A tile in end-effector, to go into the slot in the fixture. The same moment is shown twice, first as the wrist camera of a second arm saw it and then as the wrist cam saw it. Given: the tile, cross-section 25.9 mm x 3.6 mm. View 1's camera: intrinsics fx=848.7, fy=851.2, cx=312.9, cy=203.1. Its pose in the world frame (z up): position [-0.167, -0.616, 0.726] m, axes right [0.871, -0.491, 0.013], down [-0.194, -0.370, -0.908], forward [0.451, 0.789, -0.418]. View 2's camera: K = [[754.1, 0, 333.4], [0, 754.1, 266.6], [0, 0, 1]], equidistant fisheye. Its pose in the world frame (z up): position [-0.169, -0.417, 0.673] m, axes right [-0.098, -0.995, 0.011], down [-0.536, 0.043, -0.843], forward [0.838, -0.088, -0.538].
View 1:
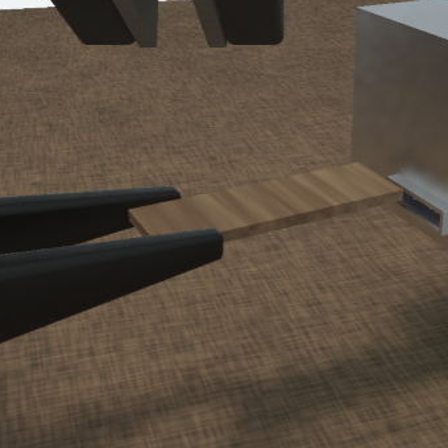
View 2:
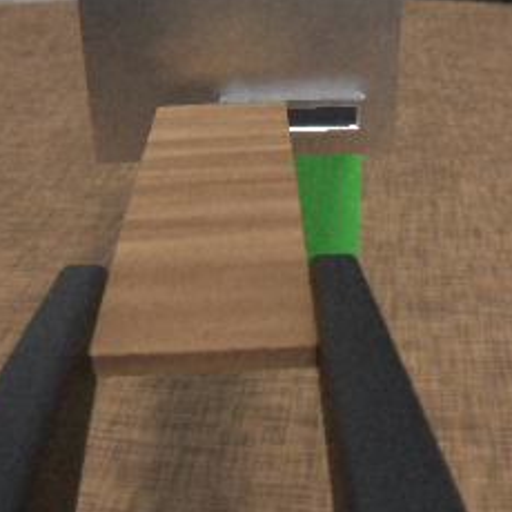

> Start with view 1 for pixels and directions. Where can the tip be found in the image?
(379, 180)
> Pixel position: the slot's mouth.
(412, 205)
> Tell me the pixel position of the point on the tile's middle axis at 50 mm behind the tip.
(238, 211)
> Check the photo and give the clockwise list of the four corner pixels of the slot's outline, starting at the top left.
(388, 183), (439, 215), (438, 228), (387, 195)
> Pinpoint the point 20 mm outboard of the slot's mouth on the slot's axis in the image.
(357, 218)
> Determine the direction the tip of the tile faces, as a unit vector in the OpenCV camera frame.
[0.87, -0.20, 0.45]
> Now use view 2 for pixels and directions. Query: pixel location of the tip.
(221, 111)
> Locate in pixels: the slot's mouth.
(293, 118)
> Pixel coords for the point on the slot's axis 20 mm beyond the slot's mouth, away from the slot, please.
(298, 157)
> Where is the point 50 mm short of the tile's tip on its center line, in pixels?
(211, 233)
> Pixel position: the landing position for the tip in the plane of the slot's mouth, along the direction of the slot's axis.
(222, 106)
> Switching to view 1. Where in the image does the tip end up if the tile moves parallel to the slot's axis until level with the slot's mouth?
(386, 178)
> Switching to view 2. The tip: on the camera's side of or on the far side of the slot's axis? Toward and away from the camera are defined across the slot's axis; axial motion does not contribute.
Camera's side
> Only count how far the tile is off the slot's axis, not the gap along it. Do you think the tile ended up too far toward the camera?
Yes
